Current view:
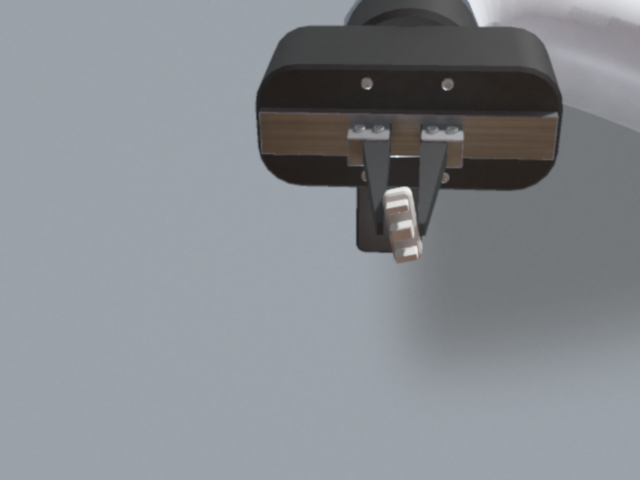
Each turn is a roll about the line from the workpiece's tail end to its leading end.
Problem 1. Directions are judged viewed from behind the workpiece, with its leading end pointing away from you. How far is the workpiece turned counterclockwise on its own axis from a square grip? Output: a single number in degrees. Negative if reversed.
-13
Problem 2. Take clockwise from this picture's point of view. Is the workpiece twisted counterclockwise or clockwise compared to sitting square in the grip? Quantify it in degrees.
13° counterclockwise
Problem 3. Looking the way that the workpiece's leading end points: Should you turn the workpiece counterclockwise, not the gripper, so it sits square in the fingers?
Yes
